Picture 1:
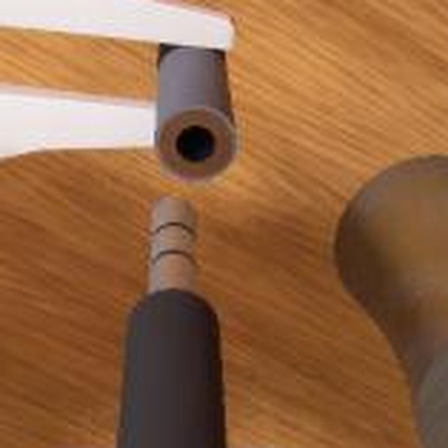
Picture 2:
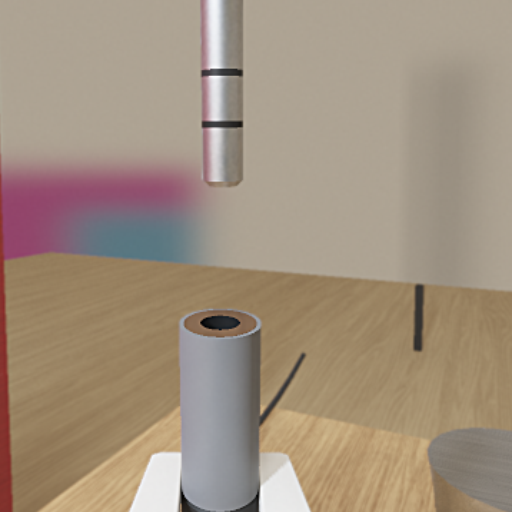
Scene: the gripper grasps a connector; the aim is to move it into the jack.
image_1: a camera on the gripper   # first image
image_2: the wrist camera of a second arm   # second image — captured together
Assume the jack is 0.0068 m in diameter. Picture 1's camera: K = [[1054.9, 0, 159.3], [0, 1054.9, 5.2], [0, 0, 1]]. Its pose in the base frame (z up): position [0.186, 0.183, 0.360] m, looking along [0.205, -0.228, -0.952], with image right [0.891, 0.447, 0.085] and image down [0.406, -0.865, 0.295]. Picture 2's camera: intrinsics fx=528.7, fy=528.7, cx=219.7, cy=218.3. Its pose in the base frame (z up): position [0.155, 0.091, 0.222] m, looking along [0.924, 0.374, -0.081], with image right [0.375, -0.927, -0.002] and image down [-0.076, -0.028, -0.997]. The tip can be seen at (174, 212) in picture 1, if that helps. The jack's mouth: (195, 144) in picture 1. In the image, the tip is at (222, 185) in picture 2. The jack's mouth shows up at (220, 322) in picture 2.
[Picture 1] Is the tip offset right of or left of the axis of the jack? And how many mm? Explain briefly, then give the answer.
Tip at (174, 212), jack at (195, 144)
Gap along the axis ≈ 24.1 mm
Pushed straight in, it lands at (174, 144)
Its miss has a component of 21.5 px left
Scale that way ≈ 5.89 px/mm
Offset = 21.5 / 5.89 = 3.7 mm
Answer: 3.7 mm left
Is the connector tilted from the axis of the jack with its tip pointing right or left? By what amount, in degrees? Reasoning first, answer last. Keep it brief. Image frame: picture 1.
Tip at (174, 212)
30 mm back along its center line: (173, 329)
If it were straight, that would be at (175, 331)
The difference has a component of 1.8 px left
At about 8.29 px/mm, that's 1.8 / 8.29 = 0.2 mm
Its rear end leans asin(0.2 / 30) = 0° that way
Answer: 0 deg
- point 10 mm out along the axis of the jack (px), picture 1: (197, 170)
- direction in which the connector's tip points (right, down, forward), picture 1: [0.02, -0.28, 0.96]
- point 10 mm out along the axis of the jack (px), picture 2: (220, 266)
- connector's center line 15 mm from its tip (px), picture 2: (222, 87)
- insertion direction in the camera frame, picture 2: [0.00, 0.98, 0.18]
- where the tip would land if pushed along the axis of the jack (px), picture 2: (222, 330)
